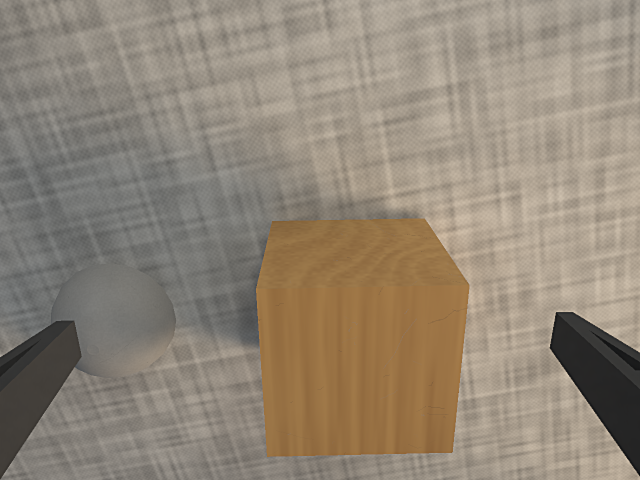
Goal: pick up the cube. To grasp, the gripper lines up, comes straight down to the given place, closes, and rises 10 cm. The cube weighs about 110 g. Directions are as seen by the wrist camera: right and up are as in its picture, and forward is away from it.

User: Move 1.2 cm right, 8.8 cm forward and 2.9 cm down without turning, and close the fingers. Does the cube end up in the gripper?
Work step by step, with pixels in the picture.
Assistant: Open fingertips: (221, 368) and (478, 363)
Their height above the table: 1.7 cm
Way in: clear.
The fingers overlap it by 4.0 cm from their tips.
Width at the pads: 5.7 cm
Once gripped, the pads press on it head-on.
Weight: about 110 g
Center of mass: (353, 325), 2.7 cm horizontally from the middle of where it's gripped
The pads can hold that.
Answer: Yes
